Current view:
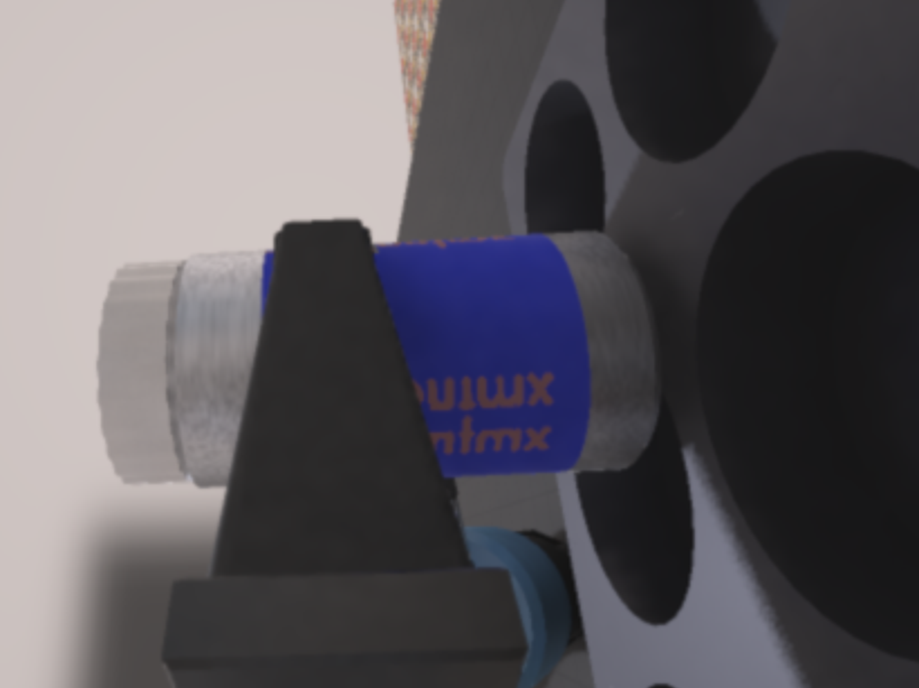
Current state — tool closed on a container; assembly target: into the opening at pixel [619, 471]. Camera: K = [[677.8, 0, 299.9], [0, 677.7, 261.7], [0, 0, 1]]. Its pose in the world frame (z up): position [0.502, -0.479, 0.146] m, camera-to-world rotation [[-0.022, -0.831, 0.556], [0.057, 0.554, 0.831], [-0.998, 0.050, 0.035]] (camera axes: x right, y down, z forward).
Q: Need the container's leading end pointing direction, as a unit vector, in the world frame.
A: [0.01, 0.00, -1.00]
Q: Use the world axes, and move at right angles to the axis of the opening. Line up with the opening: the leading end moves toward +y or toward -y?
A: +y
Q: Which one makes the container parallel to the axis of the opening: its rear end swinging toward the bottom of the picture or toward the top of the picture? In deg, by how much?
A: up, 0.4 degrees
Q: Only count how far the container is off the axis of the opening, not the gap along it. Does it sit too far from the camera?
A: No.
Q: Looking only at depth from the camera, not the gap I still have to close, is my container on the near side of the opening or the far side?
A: It's on the near side.
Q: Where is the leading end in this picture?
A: [607, 347]
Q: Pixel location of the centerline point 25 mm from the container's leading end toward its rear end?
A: [482, 353]
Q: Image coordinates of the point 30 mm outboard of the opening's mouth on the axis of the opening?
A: [474, 476]
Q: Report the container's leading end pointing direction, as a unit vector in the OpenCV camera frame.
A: [1.00, -0.06, -0.03]
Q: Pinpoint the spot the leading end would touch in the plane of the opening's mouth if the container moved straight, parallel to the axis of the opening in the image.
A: [623, 346]
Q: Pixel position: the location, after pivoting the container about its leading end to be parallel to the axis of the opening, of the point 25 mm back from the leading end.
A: [482, 352]
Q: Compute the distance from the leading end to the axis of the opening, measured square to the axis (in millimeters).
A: 26.9 mm
